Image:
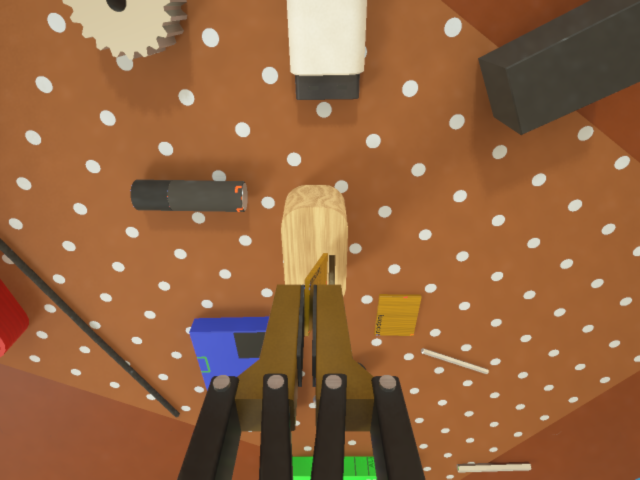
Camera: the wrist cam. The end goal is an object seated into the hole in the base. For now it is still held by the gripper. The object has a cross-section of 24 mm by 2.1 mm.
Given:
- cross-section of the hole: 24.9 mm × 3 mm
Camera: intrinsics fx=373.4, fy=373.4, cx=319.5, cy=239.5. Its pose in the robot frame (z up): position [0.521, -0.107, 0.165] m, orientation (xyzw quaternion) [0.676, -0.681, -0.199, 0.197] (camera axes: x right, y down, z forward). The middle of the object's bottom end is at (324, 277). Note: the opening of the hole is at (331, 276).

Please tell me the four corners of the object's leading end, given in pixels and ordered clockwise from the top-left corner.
(323, 252), (328, 253), (326, 301), (321, 300)
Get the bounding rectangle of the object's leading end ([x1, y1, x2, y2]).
[321, 252, 328, 301]
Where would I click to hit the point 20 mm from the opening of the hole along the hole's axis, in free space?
(333, 305)
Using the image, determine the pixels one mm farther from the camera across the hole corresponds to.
1.6
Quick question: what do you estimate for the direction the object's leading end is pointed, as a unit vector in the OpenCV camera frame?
[0.23, -0.28, 0.93]
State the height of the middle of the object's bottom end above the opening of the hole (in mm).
5.1
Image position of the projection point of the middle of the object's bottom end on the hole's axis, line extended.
(332, 283)
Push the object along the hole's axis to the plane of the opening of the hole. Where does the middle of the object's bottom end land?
(324, 270)
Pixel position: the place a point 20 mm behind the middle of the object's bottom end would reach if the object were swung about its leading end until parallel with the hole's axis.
(325, 307)
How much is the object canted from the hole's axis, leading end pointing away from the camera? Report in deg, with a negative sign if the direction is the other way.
+16
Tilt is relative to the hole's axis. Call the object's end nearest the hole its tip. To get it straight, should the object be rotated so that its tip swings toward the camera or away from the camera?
Toward the camera
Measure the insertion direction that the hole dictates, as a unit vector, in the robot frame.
[0.00, 0.00, -1.00]
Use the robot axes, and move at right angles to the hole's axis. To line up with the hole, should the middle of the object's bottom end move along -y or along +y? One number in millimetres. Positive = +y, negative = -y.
-3.4
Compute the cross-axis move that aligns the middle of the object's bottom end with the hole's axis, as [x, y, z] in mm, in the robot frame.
[-3.5, -3.4, 0.0]
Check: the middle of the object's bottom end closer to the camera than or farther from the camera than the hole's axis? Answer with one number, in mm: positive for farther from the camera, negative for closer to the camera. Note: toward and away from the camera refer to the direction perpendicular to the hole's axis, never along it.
-3.6
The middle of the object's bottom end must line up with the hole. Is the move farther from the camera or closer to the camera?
farther
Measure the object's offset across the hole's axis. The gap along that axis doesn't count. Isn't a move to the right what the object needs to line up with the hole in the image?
Yes
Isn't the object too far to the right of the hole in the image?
No
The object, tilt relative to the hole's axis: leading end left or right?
right
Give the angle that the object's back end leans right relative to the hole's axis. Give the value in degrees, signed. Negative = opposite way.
-13
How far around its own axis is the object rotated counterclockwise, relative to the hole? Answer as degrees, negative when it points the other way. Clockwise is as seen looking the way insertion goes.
0
